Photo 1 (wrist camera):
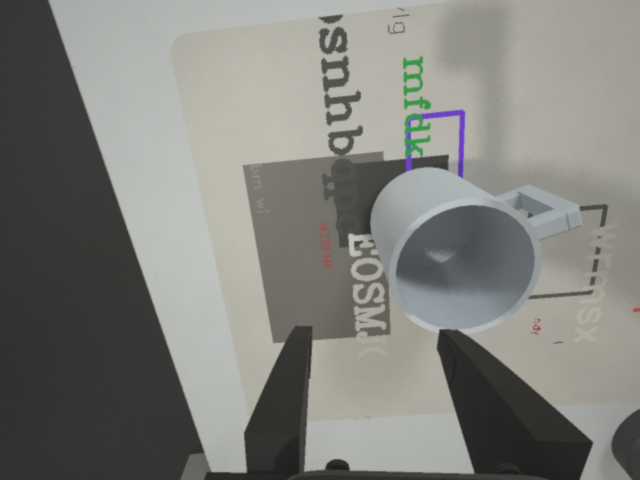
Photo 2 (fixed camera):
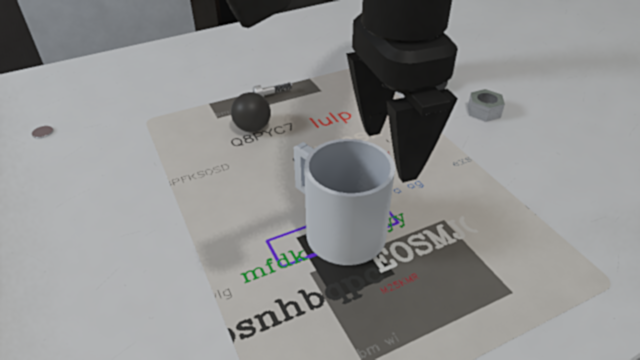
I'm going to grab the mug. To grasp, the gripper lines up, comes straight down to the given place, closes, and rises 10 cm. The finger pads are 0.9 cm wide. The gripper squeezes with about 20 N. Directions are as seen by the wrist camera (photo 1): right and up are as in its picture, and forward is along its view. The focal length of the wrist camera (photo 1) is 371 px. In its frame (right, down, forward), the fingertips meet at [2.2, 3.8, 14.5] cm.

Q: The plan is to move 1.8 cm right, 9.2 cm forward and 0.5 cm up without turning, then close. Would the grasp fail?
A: Yes

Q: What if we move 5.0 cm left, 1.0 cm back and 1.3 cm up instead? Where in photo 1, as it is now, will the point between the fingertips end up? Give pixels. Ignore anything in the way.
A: [241, 309]

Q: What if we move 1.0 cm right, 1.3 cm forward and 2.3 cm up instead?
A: [393, 274]
